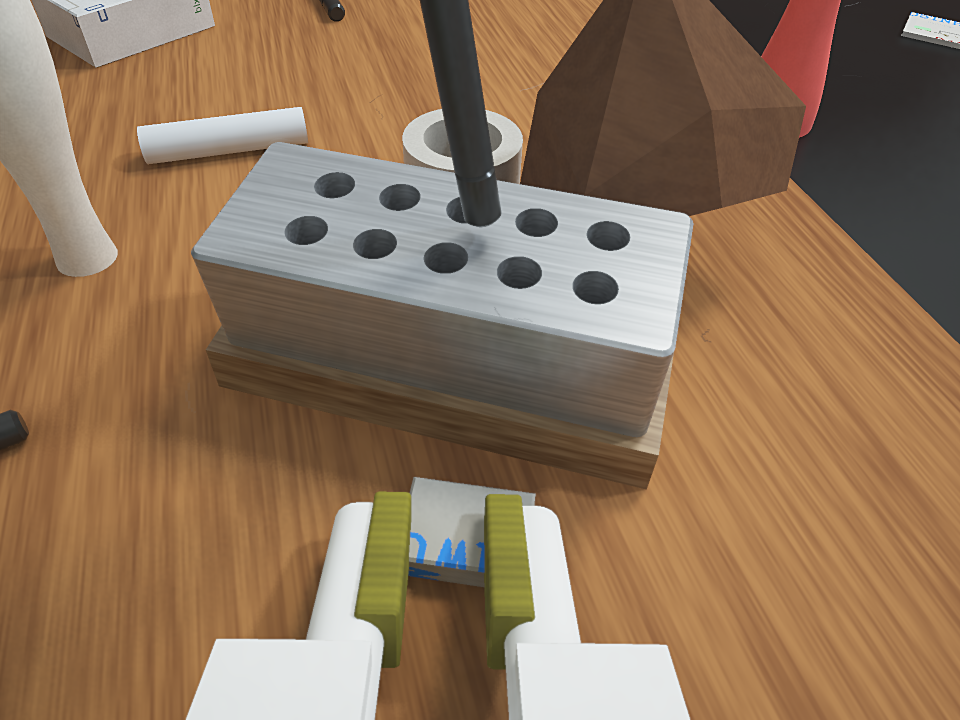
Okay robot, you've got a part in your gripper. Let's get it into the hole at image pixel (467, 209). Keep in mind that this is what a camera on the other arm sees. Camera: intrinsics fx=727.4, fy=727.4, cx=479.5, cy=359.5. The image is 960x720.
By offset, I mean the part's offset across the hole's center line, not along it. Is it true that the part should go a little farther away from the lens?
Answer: Yes
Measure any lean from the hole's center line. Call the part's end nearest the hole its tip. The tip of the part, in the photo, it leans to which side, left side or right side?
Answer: right
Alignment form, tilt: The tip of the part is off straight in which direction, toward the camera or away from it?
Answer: The tip is off straight by 5.4° toward the camera.
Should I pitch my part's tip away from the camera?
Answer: Yes.
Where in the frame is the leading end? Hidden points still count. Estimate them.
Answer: [483, 218]
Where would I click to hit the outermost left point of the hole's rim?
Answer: [446, 209]
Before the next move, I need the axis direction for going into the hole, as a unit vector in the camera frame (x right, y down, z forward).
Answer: [0.00, 0.61, 0.79]
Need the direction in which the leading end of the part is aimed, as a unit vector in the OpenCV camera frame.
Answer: [0.15, 0.68, 0.72]
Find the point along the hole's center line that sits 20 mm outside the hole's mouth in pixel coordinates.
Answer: [465, 125]
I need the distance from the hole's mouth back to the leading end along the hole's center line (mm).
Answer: 4.2 mm
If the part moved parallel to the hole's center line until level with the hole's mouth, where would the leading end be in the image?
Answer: [483, 234]
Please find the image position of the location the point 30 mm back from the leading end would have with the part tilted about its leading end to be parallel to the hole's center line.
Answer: [484, 78]
